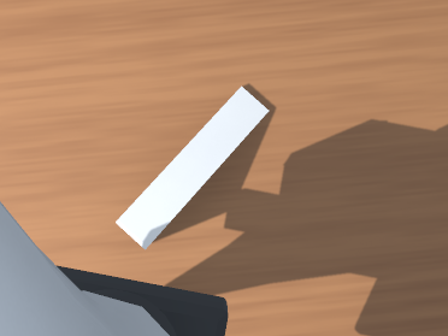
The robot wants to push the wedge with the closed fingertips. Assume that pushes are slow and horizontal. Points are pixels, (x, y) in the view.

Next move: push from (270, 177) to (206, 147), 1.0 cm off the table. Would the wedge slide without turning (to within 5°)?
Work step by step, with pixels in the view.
In the view, it goes mostly left.
The center of mass is at (179, 182).
The push's line passes above the center of mass.
Pushing left, above the center of mass, turns it counterclockwise.
Answer: No
